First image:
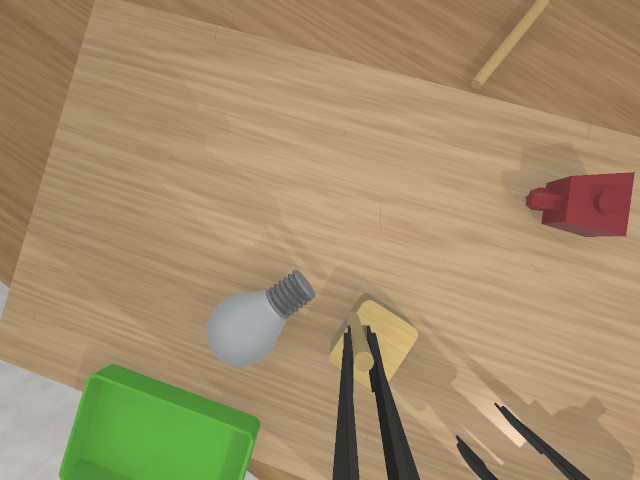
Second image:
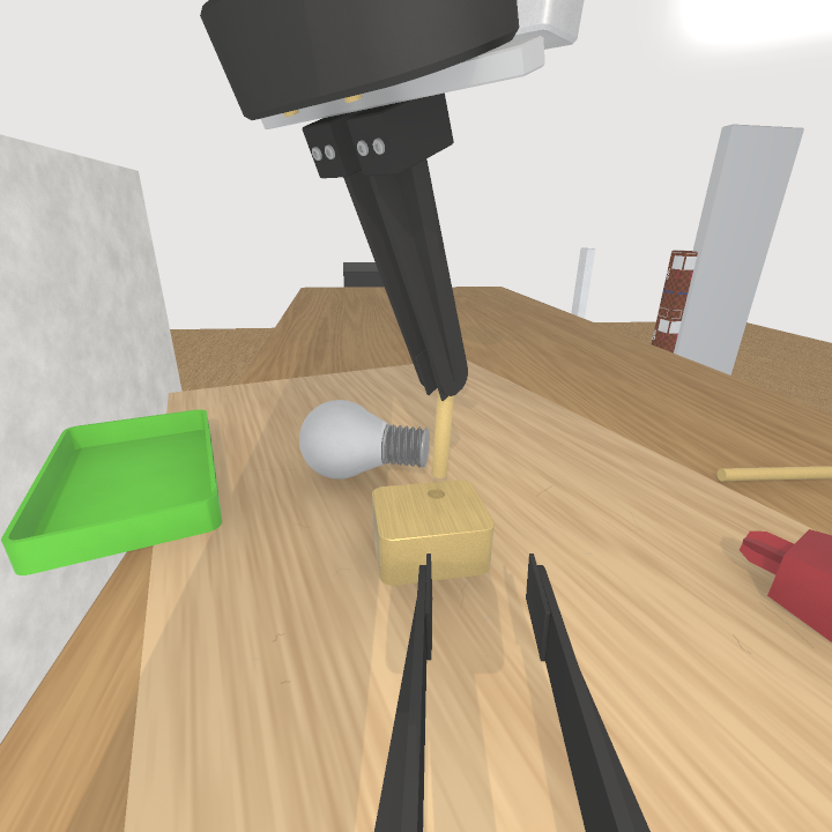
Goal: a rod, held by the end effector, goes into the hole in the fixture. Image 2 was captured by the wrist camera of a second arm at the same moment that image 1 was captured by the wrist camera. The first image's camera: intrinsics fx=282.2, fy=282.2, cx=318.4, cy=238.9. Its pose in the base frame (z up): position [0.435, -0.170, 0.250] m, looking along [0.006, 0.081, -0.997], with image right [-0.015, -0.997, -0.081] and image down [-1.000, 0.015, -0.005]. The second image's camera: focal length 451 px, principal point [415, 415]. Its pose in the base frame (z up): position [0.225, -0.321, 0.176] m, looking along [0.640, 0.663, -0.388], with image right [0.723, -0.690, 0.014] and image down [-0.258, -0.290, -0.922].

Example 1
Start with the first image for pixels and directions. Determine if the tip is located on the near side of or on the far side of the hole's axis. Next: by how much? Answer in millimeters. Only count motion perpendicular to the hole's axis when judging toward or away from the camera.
12 mm to the near side

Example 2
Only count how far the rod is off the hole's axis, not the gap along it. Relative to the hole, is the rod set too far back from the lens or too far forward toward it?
Too far forward toward the lens, 12 mm.

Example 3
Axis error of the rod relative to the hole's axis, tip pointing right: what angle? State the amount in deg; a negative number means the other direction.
-2
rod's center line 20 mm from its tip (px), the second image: [442, 440]
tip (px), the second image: [439, 474]
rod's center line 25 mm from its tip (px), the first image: [355, 327]
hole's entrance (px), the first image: [364, 331]
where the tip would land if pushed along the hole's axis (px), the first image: [352, 316]

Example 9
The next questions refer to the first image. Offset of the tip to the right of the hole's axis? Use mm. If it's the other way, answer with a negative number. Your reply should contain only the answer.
-6

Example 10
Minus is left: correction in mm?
6 mm
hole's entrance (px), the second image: [436, 493]
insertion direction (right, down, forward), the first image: [0.08, 0.00, 1.00]
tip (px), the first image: [352, 317]
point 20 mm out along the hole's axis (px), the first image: [366, 341]
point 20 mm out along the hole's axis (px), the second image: [437, 459]
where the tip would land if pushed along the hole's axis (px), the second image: [439, 480]

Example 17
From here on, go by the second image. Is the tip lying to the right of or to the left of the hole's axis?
right

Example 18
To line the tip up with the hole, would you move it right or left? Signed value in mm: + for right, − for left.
-1
